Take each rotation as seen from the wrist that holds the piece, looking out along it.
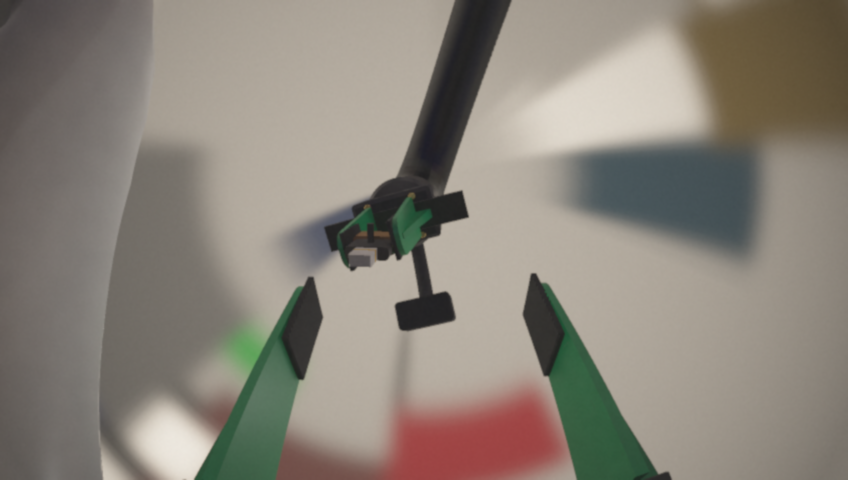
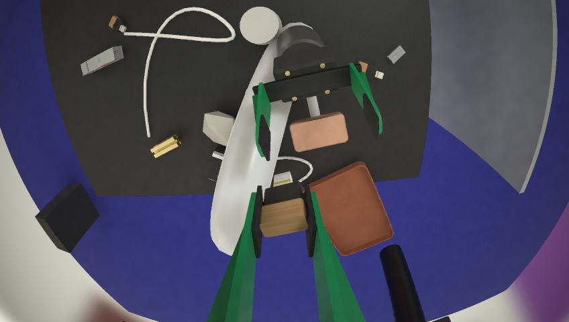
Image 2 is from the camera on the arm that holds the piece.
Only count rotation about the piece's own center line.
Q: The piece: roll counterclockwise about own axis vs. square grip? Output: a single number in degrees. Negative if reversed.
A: 15

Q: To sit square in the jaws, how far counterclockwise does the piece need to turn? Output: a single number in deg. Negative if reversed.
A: -15
